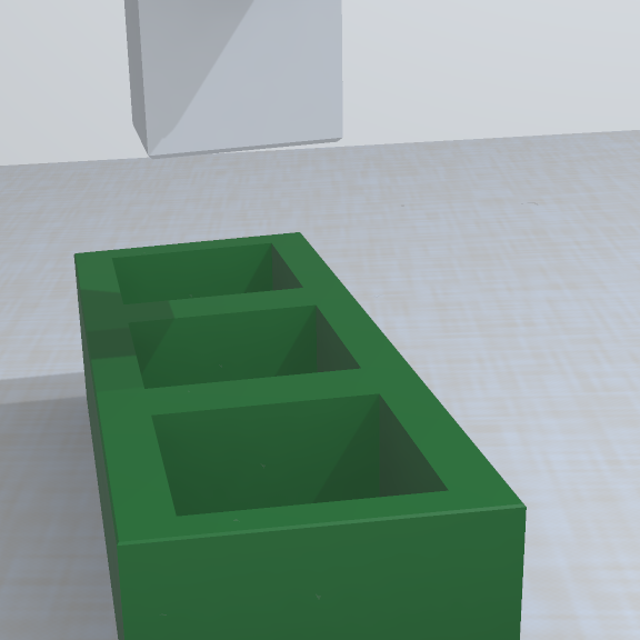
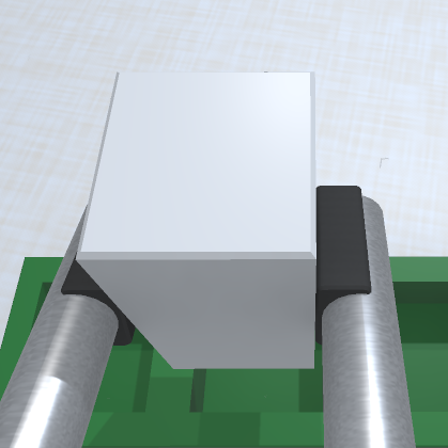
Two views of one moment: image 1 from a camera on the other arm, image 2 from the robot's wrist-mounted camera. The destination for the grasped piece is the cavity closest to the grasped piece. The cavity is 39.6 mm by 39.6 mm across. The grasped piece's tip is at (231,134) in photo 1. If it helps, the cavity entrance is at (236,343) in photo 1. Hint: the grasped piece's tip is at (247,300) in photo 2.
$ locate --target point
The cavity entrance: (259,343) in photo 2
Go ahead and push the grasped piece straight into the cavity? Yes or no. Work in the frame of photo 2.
Yes. It's lined up and straight, so guide it straight in.
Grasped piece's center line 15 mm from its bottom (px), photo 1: (227,50)
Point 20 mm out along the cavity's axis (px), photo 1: (232,244)
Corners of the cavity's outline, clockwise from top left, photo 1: (128,322), (315,304), (361,368), (144,388)
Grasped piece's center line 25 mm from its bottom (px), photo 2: (237,264)
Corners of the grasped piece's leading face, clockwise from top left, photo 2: (191,242), (310,241), (310,365), (177,366)
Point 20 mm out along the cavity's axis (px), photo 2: (254,325)
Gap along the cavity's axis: 0.041 m
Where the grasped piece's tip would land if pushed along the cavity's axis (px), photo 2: (259,341)
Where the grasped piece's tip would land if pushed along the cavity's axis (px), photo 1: (239,343)
